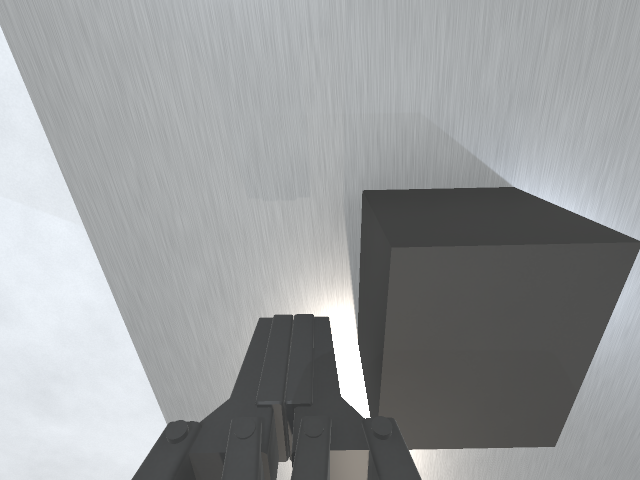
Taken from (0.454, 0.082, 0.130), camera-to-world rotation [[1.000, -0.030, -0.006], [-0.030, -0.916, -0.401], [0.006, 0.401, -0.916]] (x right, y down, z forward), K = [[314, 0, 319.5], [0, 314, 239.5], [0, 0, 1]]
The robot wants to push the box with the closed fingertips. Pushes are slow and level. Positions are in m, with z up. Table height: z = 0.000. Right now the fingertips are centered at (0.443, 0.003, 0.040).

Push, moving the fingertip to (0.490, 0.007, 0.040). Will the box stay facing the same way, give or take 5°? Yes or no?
Yes

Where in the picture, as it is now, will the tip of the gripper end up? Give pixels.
(424, 329)

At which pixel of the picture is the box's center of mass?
(450, 307)
